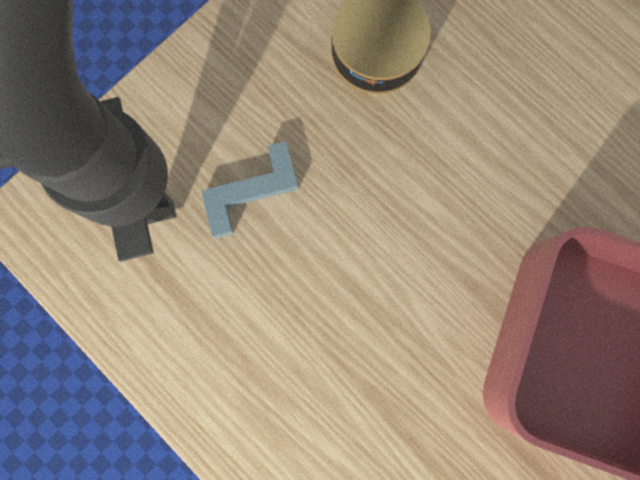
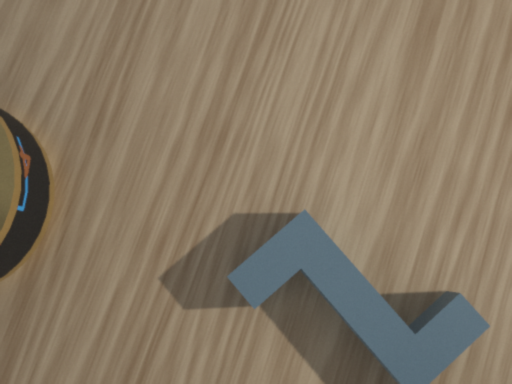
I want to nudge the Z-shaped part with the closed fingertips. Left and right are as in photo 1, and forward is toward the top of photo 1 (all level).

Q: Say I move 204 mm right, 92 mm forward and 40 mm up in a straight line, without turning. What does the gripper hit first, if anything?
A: The Z-shaped part
